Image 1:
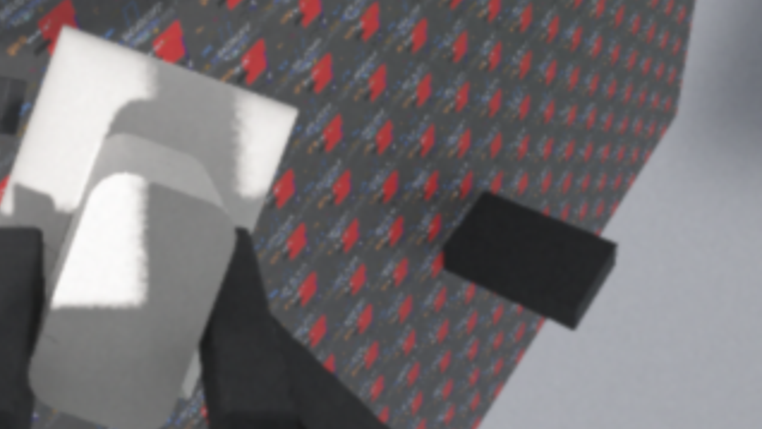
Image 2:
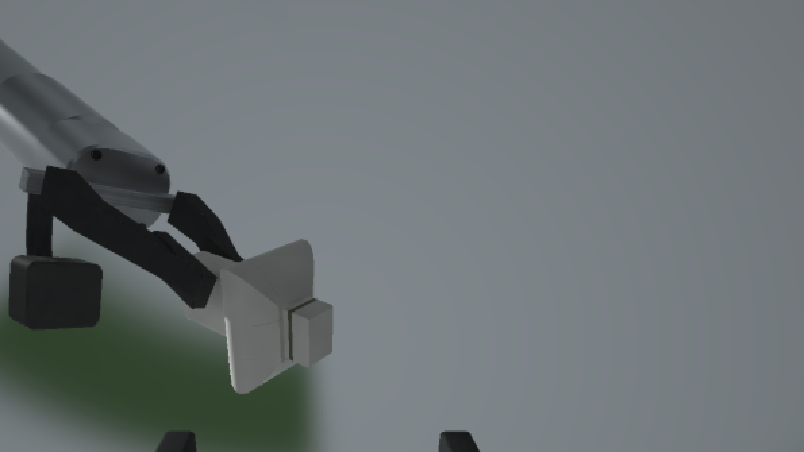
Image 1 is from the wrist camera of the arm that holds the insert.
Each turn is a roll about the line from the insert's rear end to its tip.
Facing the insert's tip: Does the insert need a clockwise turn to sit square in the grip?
Yes

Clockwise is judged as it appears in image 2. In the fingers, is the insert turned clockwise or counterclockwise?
Counterclockwise

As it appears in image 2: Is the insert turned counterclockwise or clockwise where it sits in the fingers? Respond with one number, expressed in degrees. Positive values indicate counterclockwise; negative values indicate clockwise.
20

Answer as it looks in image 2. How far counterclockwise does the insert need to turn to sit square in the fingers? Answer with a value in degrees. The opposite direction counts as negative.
-20
